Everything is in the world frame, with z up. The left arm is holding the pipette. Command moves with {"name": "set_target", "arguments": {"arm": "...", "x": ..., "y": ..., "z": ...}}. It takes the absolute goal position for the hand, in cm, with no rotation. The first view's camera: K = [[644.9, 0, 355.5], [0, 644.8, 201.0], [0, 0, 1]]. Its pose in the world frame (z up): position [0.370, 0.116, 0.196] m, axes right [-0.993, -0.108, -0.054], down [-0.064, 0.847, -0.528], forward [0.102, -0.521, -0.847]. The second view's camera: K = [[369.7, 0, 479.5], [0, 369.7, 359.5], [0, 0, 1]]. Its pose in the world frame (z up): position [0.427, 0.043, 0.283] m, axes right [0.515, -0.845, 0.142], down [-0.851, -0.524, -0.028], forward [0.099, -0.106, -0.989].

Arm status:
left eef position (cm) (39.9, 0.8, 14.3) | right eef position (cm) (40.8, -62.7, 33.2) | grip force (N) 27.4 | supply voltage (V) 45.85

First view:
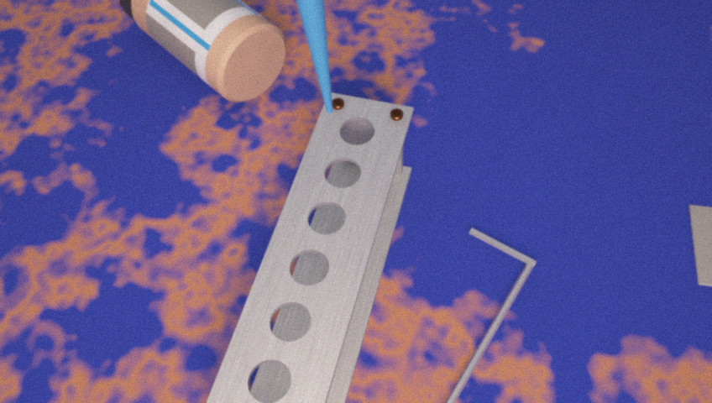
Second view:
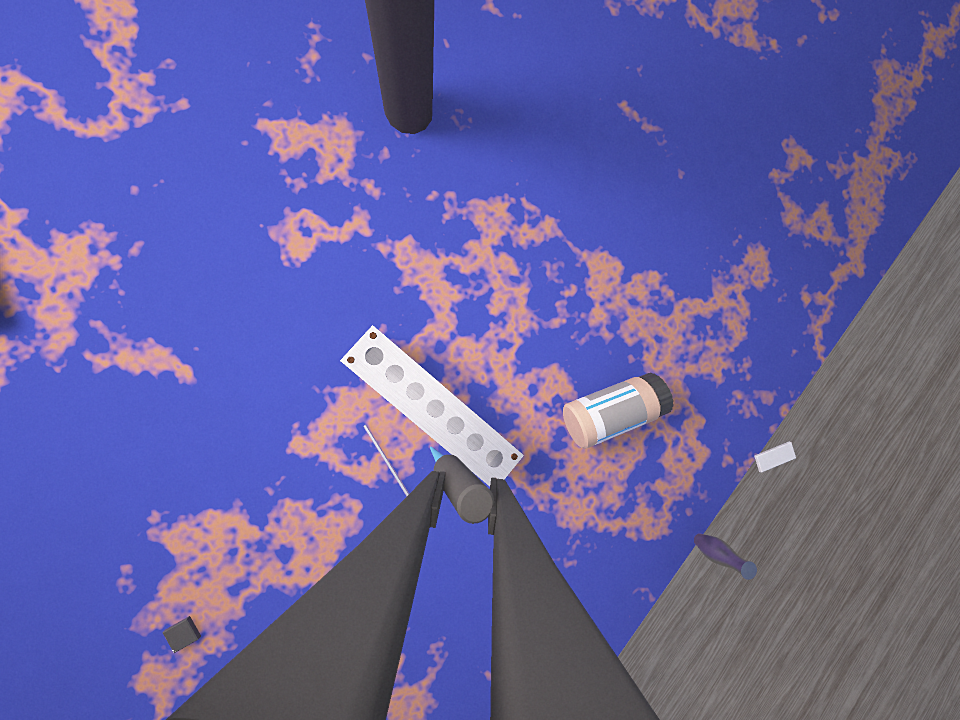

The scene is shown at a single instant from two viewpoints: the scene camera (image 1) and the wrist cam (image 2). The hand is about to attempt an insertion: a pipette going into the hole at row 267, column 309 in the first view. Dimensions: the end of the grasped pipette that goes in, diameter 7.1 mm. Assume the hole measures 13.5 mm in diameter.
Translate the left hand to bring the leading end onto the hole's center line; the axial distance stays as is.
{"name": "set_target", "arguments": {"arm": "left", "x": 41.3, "y": 1.1, "z": 14.3}}
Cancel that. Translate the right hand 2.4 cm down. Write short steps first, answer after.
Now at (40.8, -62.7, 33.2)
Move by (0.0, 0.0, -2.4)
x: 40.8 + 0.0 = 40.8
y: -62.7 + 0.0 = -62.7
z: 33.2 - 2.4 = 30.8
Final answer: {"name": "set_target", "arguments": {"arm": "right", "x": 40.8, "y": -62.7, "z": 30.8}}
